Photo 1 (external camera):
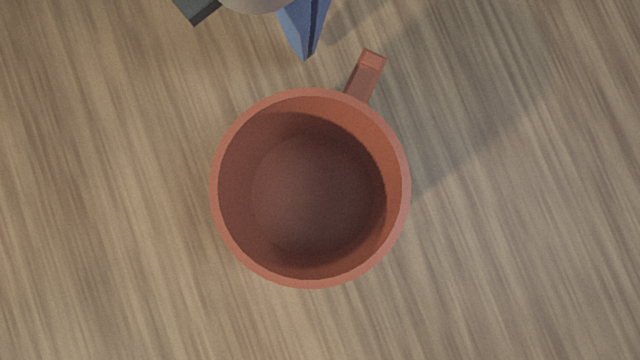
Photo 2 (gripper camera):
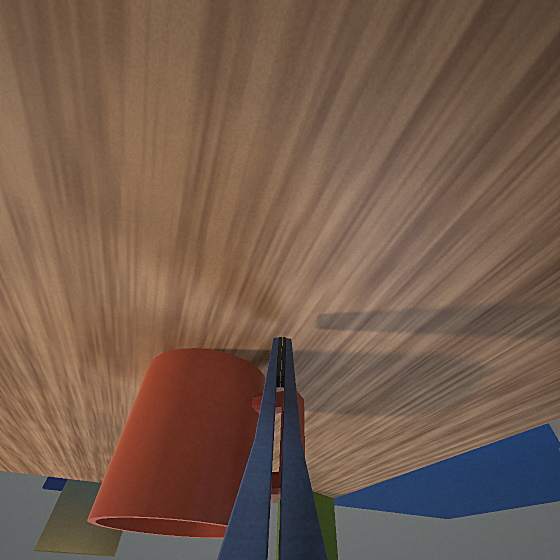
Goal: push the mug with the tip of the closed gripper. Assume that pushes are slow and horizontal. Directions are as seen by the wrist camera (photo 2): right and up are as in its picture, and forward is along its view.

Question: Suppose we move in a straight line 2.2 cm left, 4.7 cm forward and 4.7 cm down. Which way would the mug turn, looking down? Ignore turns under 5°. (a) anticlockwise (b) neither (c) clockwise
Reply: c
